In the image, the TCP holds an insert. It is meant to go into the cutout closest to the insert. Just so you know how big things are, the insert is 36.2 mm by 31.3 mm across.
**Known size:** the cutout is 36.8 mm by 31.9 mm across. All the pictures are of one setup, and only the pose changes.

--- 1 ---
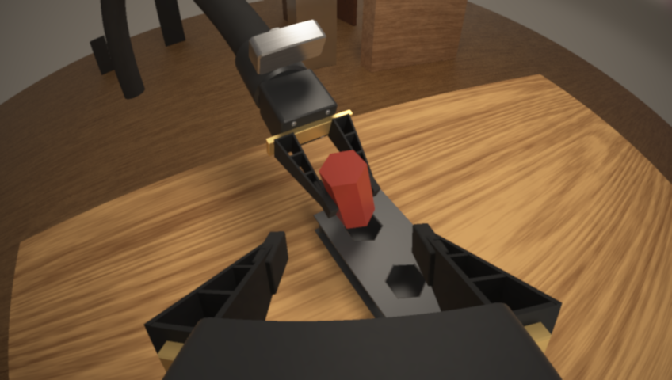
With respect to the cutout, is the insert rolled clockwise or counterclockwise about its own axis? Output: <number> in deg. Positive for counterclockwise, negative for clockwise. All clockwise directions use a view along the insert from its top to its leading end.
1
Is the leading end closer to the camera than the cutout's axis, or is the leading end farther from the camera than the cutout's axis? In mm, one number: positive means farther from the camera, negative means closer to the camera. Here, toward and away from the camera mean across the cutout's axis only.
0.4
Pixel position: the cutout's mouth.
(363, 225)
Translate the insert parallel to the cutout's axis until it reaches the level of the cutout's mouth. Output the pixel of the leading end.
(354, 224)

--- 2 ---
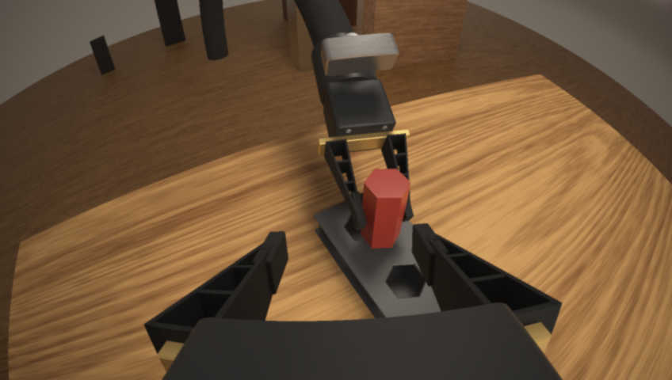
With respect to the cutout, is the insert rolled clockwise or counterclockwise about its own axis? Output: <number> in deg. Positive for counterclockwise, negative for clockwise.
-2
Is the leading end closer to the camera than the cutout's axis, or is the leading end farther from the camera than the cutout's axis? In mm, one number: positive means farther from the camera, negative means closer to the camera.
-10.5
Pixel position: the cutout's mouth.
(363, 225)
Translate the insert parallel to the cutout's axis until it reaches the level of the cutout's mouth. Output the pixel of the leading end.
(379, 237)

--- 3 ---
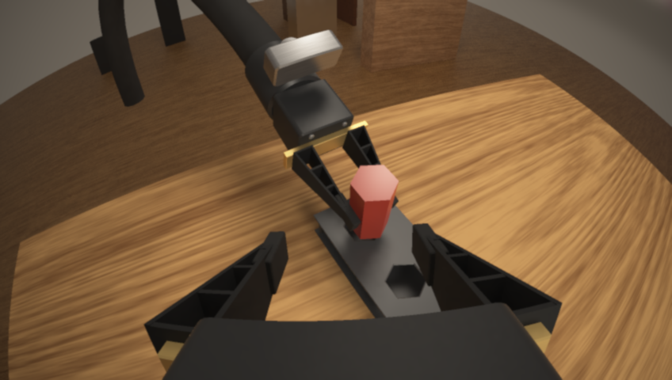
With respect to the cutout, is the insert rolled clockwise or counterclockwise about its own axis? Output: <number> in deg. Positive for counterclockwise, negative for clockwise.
2
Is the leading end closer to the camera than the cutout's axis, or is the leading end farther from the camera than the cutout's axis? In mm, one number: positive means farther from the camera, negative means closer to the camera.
-5.1
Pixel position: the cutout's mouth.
(363, 225)
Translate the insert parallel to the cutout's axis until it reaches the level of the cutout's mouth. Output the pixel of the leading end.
(367, 230)

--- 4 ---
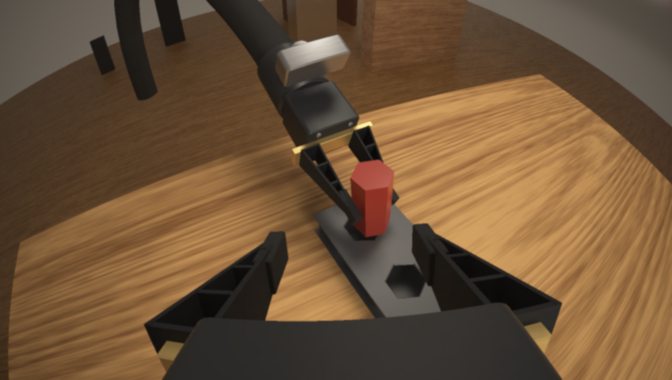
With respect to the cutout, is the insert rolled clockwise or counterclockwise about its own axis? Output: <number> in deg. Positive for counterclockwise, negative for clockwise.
7
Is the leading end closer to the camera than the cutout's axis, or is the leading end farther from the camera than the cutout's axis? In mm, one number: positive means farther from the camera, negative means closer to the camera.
4.7
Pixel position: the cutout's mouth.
(363, 225)
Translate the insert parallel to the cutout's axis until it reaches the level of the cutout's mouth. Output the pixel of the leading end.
(371, 223)

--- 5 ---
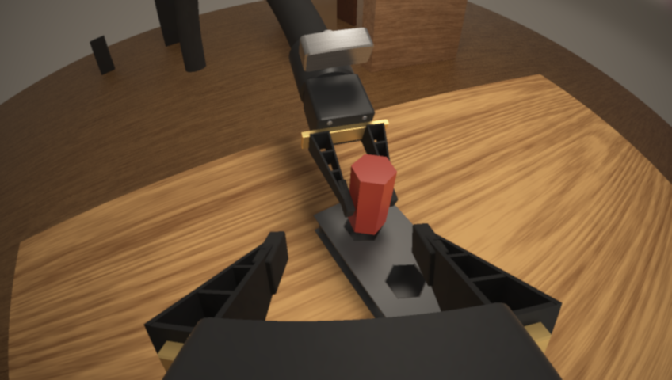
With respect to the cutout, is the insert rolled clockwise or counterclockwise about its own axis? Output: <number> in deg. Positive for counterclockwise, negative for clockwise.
-10
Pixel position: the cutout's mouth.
(363, 225)
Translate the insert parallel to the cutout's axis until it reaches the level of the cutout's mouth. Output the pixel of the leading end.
(365, 226)
